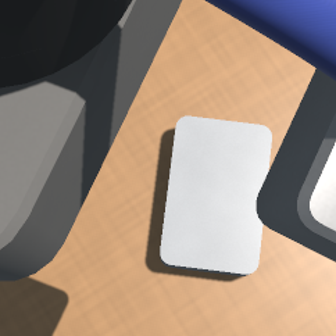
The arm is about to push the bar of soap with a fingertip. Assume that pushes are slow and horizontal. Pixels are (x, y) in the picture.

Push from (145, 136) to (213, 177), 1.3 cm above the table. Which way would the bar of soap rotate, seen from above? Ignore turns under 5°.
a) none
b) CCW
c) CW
c

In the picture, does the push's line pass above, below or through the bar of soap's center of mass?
Above it

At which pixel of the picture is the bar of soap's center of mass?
(215, 196)

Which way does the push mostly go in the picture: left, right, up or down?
right
